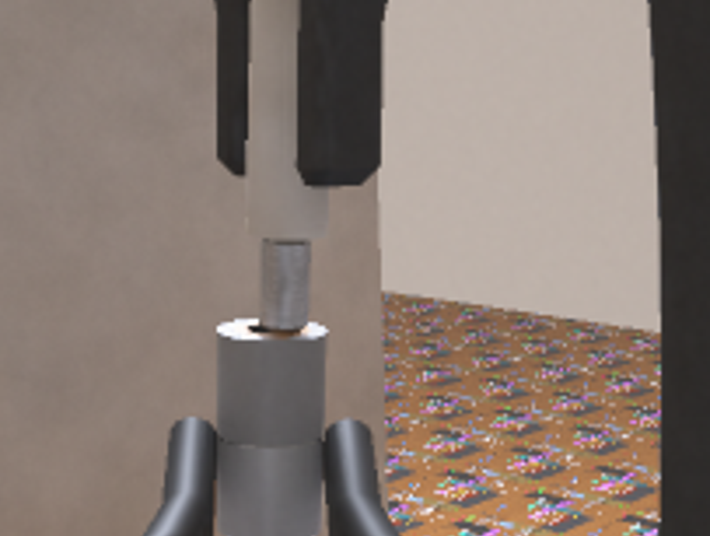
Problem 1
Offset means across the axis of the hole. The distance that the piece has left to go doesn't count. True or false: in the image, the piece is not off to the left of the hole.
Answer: True

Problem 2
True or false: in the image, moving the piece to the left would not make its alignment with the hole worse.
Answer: True
